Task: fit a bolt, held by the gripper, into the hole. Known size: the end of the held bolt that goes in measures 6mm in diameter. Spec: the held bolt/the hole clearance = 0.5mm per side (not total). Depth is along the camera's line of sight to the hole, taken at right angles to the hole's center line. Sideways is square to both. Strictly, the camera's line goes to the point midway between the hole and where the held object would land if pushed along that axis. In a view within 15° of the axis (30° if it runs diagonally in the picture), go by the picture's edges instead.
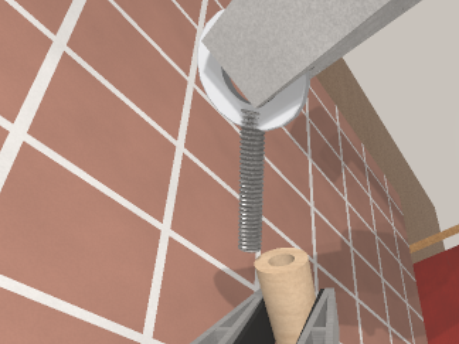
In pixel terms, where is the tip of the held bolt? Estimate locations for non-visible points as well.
(249, 249)
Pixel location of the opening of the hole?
(281, 259)
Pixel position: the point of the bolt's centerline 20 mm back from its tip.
(251, 172)
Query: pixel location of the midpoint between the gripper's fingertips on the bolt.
(239, 76)
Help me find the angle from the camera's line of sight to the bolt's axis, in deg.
69
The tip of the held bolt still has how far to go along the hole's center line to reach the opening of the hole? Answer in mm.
4 mm
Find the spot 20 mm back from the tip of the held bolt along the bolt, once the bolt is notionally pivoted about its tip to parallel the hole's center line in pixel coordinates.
(229, 174)
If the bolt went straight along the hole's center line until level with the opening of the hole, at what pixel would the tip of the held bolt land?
(253, 262)
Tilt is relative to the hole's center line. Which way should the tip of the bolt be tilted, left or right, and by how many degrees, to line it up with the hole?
Right, 15 degrees
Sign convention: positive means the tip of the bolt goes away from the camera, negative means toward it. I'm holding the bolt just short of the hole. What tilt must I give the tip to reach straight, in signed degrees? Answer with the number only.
5
